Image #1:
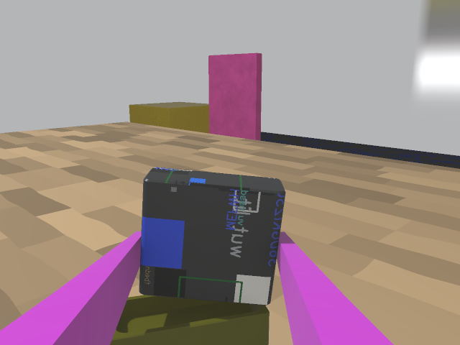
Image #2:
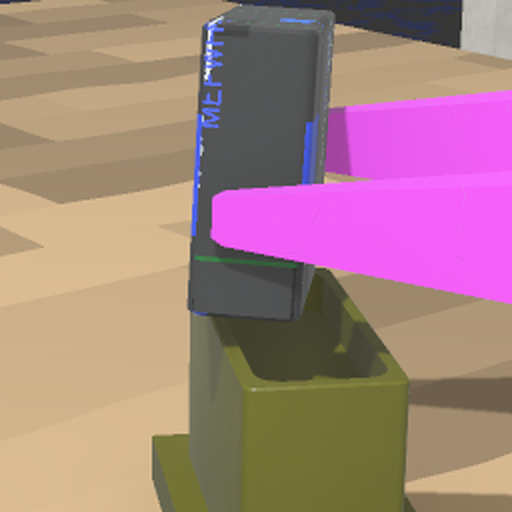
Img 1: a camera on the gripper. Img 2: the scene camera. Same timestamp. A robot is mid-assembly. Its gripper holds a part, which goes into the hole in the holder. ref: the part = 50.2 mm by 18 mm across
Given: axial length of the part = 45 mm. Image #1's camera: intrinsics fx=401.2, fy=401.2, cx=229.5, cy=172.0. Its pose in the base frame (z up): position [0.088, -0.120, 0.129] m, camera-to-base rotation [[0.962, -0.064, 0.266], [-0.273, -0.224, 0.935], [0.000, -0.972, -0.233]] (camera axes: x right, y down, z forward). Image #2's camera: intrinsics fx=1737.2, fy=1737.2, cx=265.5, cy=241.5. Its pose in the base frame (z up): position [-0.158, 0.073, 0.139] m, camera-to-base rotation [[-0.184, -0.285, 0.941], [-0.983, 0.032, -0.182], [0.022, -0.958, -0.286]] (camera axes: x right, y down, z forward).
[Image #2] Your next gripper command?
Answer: Tilt the part's rear end 2.2° left and 5.2° closer to the camera, pivoting on its leading end. Twist it 16.1° counterclockwise, as seen from its rear end. Shift the part 5.8 mm right and 7.3 mm closer to the camera. Then slide it straight in.
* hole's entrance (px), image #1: [187, 306]
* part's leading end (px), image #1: [206, 288]
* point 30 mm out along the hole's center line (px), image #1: [185, 232]
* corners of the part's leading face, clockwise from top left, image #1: [148, 272], [265, 282], [269, 305], [139, 294]
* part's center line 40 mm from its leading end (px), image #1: [214, 192]
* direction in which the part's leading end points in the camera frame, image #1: [-0.09, 0.96, 0.26]
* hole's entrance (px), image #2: [291, 321]
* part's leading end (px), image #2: [257, 285]
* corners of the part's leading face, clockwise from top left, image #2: [225, 252], [315, 259], [295, 323], [189, 314]
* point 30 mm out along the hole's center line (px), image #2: [296, 146]
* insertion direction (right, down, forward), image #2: [-0.02, 0.96, 0.29]
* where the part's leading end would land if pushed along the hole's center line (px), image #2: [257, 306]
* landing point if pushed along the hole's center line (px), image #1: [206, 297]

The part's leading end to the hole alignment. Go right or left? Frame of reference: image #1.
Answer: left

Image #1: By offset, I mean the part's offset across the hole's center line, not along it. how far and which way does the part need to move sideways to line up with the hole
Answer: 7.4 mm left
